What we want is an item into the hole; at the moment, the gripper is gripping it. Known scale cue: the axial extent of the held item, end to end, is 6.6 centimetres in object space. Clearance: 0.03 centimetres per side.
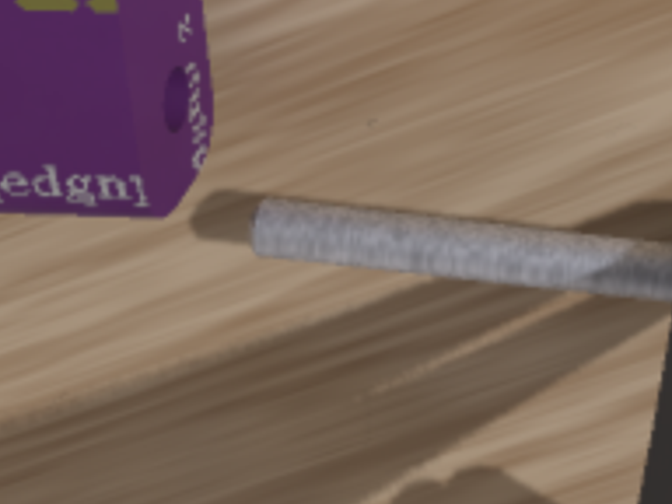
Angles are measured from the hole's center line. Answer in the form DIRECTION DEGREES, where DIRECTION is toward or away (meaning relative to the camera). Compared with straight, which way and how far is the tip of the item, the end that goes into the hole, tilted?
toward 2
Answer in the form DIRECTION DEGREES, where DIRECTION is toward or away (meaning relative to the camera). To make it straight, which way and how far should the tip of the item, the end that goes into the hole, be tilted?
away 2
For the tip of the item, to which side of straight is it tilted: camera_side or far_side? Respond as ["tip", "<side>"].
["tip", "camera_side"]
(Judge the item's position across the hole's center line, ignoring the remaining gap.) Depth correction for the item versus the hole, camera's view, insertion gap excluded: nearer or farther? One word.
nearer
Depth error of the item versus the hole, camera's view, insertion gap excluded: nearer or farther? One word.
farther
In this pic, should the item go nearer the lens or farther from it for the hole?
Nearer
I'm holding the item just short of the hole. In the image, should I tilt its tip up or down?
Down
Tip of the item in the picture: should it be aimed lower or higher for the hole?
lower
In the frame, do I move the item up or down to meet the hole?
up
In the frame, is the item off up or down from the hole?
down
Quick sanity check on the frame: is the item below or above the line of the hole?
Below
